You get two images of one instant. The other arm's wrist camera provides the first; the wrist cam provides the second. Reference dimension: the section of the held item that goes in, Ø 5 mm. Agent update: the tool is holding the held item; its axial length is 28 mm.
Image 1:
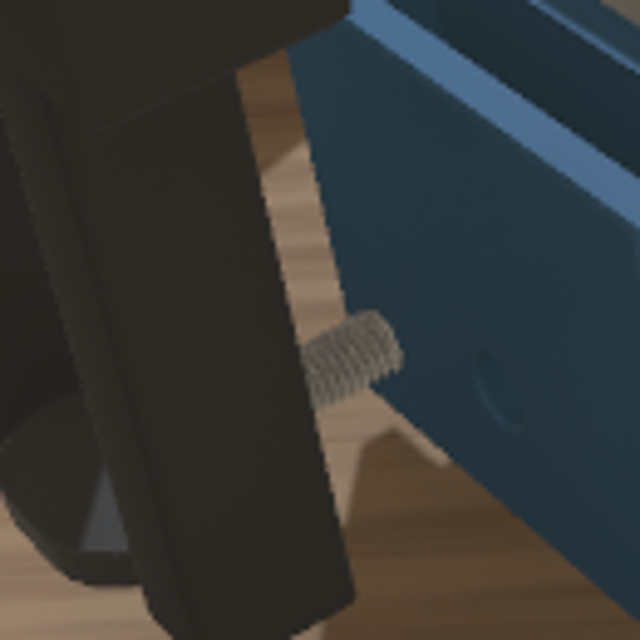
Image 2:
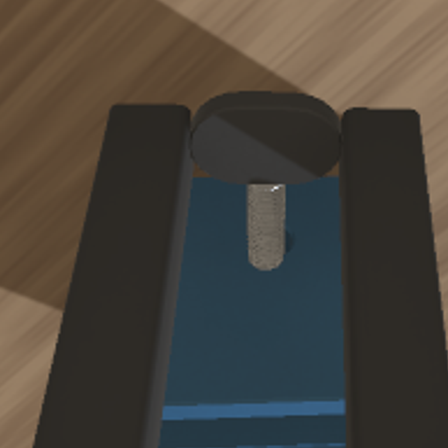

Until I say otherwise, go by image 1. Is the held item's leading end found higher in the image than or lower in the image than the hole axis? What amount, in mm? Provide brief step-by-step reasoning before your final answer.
Tip at (384, 338), hole at (495, 391)
Gap along the axis ≈ 8.2 mm
Pushed straight in, it lands at (480, 288)
Its miss has a component of 97.8 px toward the top of the picture
Scale that way ≈ 13.72 px/mm
Offset = 97.8 / 13.72 = 7.1 mm
Answer: 7.1 mm higher
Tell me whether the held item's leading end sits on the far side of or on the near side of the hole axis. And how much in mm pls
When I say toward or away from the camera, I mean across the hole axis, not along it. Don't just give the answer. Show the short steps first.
Image 1: tip at (384, 338), hole at (495, 391)
Image 2: tip at (266, 256), hole at (272, 239)
Let g be the gap along the axis, d the offset away from image 1's camera, and s the offset downward in image 1
s ≈ -7.1 mm
In image 1 it looks 5.2 mm out along the axis: 0.94 g + 0.35 d + 0.01 s = 5.2
In image 2 it looks -0.8 mm across the axis (right is positive): 0.77 d - 0.64 s = -0.8
Solving: g = 8.2 mm, d = -6.9 mm
Answer: 6.9 mm to the near side
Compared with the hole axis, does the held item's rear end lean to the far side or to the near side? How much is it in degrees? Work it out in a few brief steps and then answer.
If it were straight, the held item would be seen about 71° from end-on
It's seen about 71° from end-on
Its rear end leans 71 - 71 = 0°
Answer: 0°
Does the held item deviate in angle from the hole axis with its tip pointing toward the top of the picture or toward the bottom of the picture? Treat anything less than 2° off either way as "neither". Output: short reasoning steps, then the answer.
Tip at (384, 338)
20 mm back along its center line: (138, 470)
If it were straight, that would be at (136, 465)
The difference has a component of 4.7 px toward the bottom of the picture
At about 14.71 px/mm, that's 4.7 / 14.71 = 0.3 mm
Its rear end leans asin(0.3 / 20) = 1° that way, so its tip points toward the top of the picture
Answer: neither
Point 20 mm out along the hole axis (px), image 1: (263, 515)
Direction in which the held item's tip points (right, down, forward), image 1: [0.80, -0.45, 0.40]
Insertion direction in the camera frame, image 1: [0.80, -0.43, 0.41]
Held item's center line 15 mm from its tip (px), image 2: (266, 179)
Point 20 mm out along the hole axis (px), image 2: (273, 143)
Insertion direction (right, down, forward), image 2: [-0.09, 0.78, 0.62]
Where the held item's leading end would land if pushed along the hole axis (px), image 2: (265, 294)
